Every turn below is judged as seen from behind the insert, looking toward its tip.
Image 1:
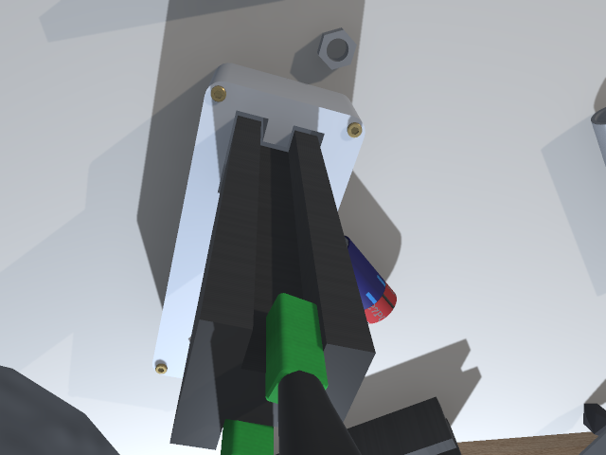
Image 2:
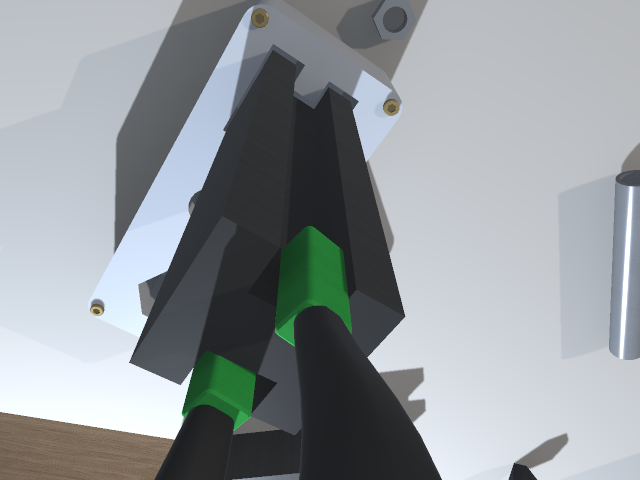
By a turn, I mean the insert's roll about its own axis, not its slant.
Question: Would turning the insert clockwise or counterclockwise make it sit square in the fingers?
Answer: Clockwise

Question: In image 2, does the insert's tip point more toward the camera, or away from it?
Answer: Away
